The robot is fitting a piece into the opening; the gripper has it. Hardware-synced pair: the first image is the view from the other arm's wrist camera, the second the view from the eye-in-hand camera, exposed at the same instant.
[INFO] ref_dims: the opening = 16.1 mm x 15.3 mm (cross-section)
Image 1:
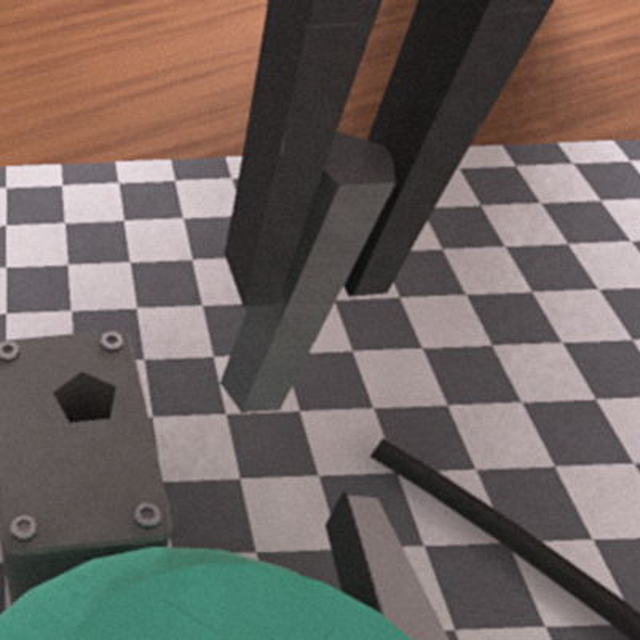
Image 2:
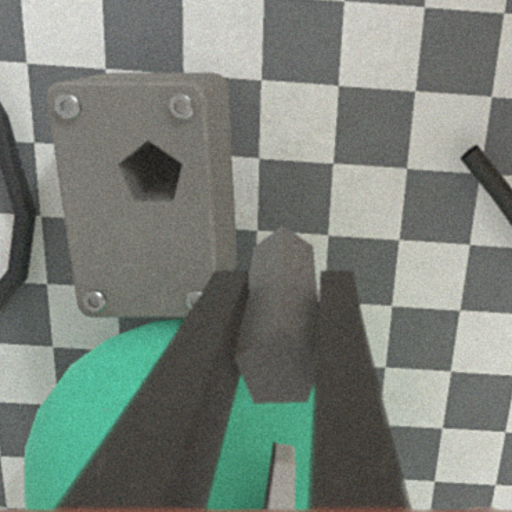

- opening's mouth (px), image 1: [86, 398]
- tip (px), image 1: [253, 389]
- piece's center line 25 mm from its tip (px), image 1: [287, 310]
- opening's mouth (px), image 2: [151, 174]
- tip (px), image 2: [283, 255]
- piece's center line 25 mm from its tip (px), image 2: [282, 293]
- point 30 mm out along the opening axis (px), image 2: [117, 201]
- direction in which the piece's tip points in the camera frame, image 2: [-0.05, -0.39, 0.92]
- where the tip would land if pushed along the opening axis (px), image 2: [288, 233]
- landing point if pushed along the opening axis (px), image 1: [237, 436]
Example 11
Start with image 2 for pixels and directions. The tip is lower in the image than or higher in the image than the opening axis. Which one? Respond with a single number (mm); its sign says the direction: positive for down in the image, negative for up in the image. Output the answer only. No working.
15
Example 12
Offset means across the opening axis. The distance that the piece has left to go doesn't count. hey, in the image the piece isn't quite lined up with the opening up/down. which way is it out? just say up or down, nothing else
down
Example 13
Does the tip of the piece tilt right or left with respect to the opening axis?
left
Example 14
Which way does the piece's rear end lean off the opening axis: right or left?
right
